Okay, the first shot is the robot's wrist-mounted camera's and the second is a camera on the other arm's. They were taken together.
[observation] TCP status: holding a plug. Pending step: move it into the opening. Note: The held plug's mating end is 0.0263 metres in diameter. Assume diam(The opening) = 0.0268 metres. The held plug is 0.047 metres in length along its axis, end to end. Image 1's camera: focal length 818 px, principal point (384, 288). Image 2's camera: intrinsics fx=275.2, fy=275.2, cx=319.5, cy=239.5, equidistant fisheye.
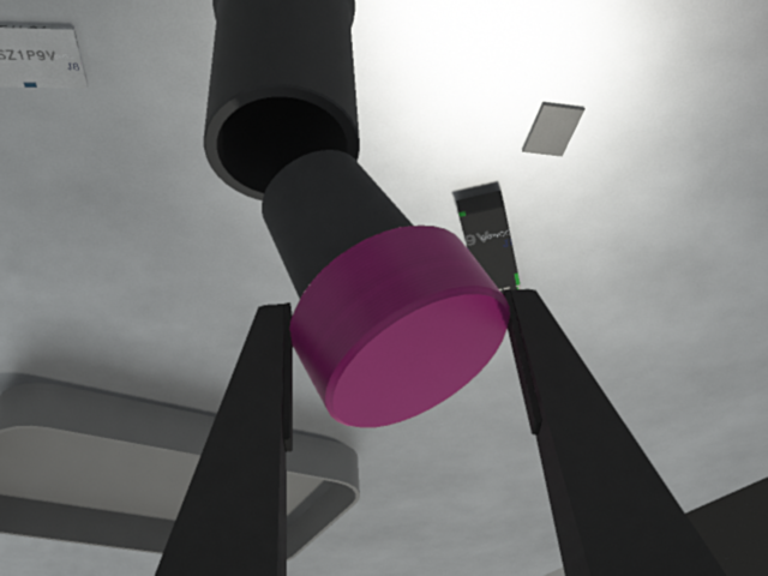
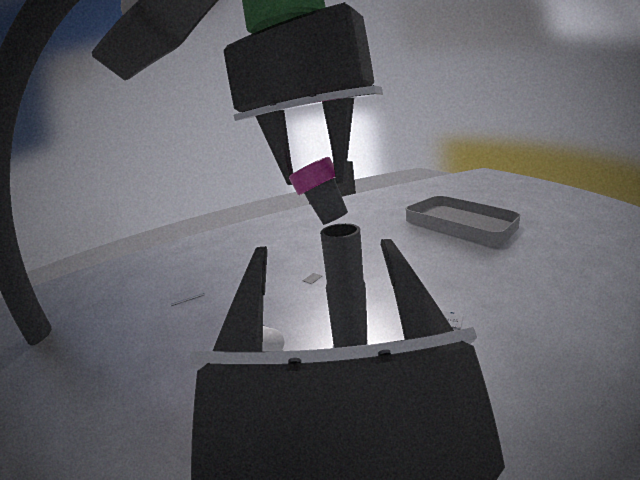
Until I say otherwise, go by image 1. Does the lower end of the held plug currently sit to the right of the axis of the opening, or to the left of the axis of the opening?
Right

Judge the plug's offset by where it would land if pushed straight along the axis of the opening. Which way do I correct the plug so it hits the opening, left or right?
left

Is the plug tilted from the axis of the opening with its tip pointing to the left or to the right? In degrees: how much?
23 degrees left

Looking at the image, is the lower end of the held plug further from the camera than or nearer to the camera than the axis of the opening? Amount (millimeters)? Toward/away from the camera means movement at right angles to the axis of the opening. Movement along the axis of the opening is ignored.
5.5 mm further

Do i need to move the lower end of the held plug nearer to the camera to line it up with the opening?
Yes
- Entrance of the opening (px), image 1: (282, 149)
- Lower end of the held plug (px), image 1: (313, 194)
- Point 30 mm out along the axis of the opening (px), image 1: (281, 258)
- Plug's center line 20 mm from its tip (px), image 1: (355, 261)
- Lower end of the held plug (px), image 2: (335, 218)
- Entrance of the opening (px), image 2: (340, 230)
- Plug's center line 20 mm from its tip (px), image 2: (324, 196)
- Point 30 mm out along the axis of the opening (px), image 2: (336, 193)
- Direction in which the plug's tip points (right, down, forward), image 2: [0.46, 0.88, 0.16]
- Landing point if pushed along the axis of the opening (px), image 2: (336, 227)
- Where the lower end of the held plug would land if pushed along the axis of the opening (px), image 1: (312, 169)
